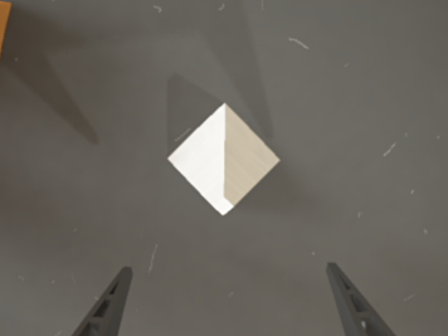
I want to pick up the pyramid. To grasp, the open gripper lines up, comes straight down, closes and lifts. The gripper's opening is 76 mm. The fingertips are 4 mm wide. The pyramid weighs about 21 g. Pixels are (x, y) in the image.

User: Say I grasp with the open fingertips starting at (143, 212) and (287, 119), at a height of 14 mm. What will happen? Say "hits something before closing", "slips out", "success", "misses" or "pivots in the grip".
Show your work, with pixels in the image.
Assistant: Way in: clear.
The fingers overlap it by 31 mm from their tips.
Width at the pads: 27 mm
Once gripped, the pads press on it about 20° from head-on.
Weight: about 21 g
Center of mass: (223, 169), 4 mm horizontally from the middle of where it's gripped
The pads can hold that.
Answer: success
